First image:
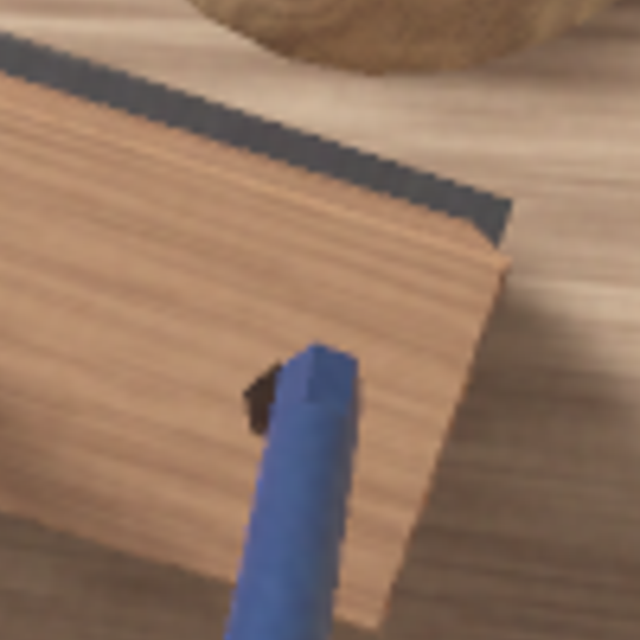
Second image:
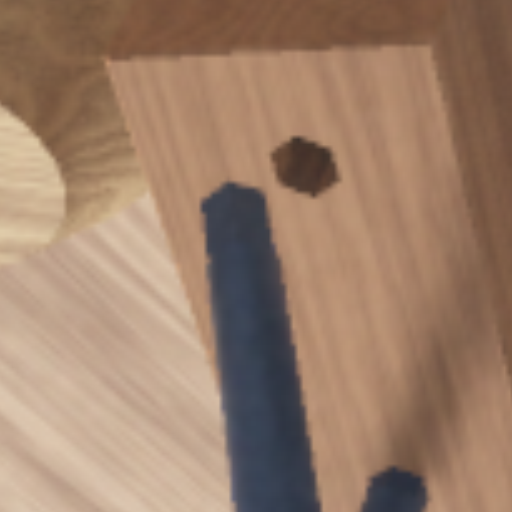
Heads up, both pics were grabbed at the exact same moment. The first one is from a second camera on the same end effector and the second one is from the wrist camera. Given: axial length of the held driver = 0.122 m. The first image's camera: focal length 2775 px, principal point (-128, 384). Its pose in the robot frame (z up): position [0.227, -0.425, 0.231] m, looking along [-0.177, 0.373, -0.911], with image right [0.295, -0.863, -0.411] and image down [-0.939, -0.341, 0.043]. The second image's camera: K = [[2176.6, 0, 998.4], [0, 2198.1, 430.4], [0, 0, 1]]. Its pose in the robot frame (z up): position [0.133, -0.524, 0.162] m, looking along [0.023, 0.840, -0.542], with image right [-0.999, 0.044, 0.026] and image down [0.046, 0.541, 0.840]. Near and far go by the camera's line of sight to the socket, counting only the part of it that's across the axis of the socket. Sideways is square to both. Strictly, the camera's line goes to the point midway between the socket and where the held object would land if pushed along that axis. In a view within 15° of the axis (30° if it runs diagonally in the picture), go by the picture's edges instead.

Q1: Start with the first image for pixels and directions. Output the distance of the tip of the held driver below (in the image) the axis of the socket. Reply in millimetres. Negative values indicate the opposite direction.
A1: -3

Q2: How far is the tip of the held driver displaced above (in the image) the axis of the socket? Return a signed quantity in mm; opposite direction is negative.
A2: 3

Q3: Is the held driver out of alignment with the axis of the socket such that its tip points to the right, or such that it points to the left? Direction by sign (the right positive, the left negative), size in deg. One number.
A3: 6

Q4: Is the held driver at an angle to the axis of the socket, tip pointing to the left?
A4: no

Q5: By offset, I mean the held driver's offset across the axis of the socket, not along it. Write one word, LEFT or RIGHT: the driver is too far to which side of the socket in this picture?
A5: RIGHT

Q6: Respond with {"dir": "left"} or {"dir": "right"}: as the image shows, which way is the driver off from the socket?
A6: {"dir": "right"}

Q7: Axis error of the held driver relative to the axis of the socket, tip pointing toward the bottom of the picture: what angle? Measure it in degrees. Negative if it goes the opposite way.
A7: -18

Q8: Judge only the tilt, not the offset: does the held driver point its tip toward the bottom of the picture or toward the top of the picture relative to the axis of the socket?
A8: up
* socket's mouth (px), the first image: (285, 405)
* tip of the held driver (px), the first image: (322, 378)
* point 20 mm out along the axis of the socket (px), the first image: (294, 452)
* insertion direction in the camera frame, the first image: [0.12, -0.15, 0.98]
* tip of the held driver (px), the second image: (235, 208)
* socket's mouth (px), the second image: (305, 167)
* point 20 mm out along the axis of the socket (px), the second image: (247, 297)
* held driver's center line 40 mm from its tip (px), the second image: (275, 492)
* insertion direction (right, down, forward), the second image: [-0.01, -0.63, 0.78]
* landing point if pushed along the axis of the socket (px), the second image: (260, 157)
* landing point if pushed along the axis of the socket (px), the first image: (317, 361)

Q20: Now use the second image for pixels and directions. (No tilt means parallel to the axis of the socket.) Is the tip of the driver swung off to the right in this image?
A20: No.

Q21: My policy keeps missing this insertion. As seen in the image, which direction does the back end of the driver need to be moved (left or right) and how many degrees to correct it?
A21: Left, 16 degrees
